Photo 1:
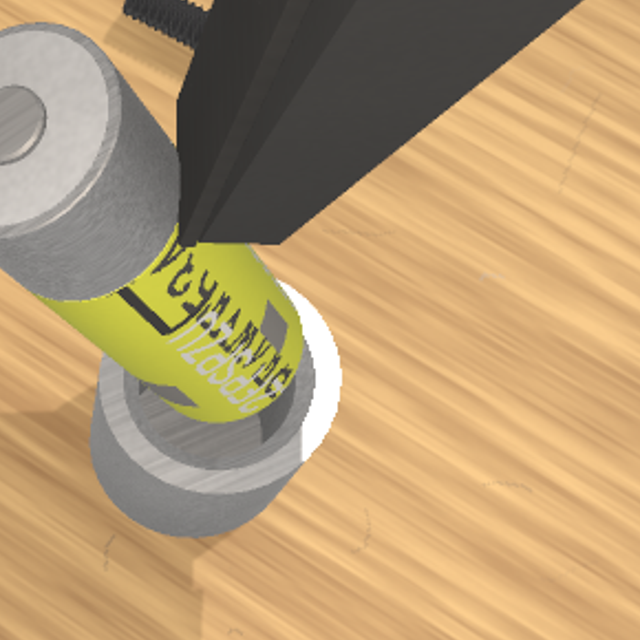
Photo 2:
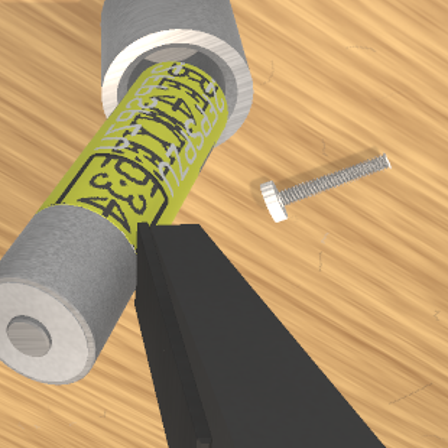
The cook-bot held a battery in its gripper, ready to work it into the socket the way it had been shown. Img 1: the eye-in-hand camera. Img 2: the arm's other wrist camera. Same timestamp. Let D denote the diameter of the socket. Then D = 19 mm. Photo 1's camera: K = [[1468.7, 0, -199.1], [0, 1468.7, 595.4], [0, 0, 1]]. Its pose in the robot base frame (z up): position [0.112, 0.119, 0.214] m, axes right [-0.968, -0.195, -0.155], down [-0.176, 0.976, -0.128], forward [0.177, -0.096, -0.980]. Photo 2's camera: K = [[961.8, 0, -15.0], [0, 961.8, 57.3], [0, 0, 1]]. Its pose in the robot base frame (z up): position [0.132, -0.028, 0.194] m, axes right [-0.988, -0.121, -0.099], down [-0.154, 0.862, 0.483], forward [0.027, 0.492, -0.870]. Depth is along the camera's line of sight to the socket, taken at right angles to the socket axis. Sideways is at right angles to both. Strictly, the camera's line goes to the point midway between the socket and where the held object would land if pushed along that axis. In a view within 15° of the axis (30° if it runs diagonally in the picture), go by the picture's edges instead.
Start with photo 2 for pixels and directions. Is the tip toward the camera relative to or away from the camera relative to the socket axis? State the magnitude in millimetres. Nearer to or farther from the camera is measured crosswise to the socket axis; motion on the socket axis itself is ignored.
Toward, 1.9 mm
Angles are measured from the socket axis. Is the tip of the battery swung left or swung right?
It's swung right.
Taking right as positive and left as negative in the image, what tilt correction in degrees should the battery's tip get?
-21°
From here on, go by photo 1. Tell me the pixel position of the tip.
(225, 348)
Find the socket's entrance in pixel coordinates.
(218, 378)
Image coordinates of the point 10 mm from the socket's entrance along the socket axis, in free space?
(228, 355)
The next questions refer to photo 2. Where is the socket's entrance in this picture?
(176, 95)
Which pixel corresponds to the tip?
(179, 104)
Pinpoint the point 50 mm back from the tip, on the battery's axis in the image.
(74, 265)
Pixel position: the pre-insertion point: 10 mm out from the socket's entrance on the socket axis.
(180, 123)
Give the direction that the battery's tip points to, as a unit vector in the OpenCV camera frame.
[0.46, -0.44, 0.77]
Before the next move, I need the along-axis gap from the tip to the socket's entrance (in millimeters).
6.5 mm
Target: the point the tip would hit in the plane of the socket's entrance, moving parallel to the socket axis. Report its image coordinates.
(177, 86)
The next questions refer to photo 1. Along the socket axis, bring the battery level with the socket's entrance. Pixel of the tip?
(218, 363)
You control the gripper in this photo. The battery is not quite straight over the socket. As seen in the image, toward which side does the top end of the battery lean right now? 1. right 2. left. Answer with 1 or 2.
2
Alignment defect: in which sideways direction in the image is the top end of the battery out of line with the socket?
Left
